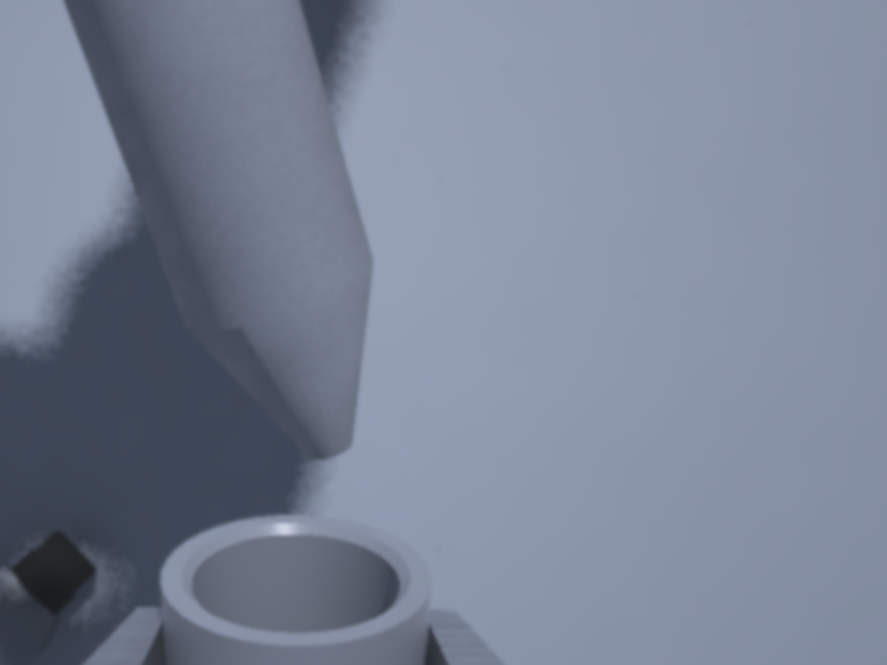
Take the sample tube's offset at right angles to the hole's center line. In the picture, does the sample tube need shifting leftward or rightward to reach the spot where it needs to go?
It needs shifting leftward.

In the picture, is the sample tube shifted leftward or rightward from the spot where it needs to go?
It's shifted rightward.

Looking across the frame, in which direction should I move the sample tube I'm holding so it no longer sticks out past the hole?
To the left.

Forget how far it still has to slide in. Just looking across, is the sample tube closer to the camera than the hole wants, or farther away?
farther away

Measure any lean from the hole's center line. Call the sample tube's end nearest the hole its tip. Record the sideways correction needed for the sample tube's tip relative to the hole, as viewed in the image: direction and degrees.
Left, 18.1°
